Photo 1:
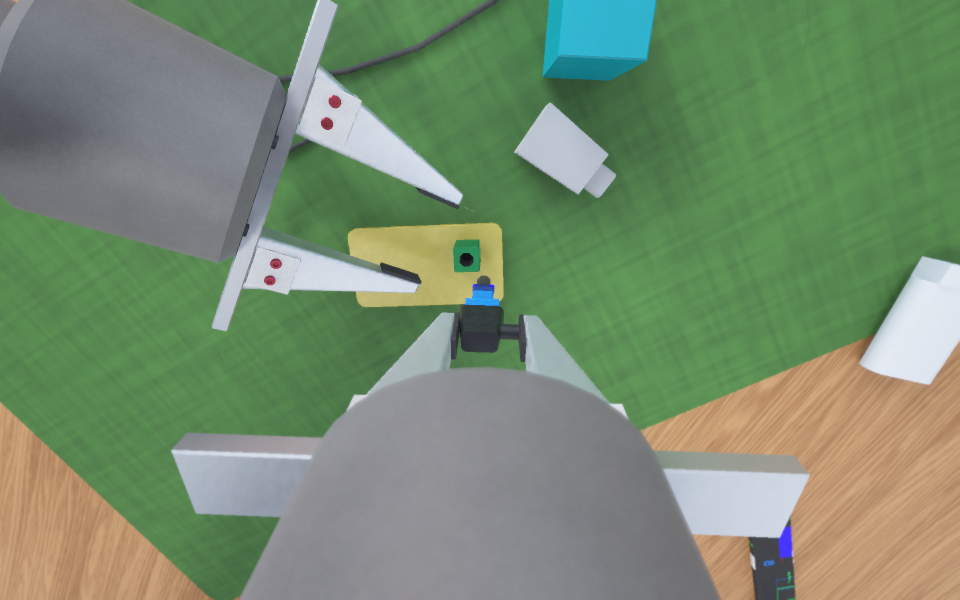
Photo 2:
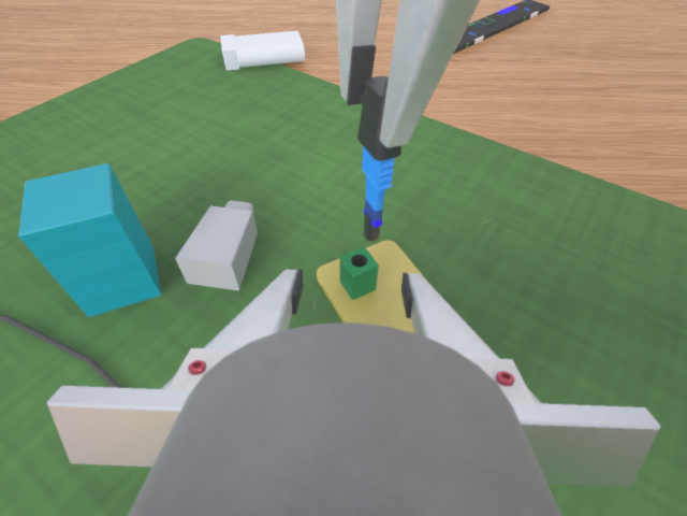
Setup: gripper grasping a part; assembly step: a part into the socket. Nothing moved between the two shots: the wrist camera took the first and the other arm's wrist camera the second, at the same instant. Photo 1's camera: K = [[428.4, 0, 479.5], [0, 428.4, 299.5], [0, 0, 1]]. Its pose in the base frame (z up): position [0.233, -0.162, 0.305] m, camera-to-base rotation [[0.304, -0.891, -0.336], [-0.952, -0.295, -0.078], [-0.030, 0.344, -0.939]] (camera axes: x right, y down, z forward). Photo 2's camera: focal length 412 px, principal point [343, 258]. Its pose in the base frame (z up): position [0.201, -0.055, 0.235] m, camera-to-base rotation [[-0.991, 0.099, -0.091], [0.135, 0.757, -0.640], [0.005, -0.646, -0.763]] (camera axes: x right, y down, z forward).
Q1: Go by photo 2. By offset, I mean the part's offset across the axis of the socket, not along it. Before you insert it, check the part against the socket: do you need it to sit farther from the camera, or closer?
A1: Closer
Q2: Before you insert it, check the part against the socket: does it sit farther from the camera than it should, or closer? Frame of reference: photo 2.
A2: Farther
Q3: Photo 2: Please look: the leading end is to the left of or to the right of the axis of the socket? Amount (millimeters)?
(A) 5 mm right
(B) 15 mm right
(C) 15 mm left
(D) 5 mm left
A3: A
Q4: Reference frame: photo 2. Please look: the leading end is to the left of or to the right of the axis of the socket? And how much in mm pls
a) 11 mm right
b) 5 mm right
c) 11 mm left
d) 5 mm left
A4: b
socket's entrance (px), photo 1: [466, 259]
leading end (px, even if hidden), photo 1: [483, 281]
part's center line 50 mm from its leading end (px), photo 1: [481, 320]
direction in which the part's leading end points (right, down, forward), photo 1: [0.03, -0.34, 0.94]
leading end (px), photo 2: [371, 236]
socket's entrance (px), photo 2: [359, 260]
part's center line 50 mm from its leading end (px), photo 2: [379, 138]
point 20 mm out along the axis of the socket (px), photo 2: [360, 227]
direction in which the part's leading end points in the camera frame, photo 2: [-0.01, 0.65, 0.76]
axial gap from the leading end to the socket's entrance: 2 mm
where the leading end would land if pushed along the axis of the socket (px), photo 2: [371, 239]
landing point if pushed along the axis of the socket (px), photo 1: [484, 280]
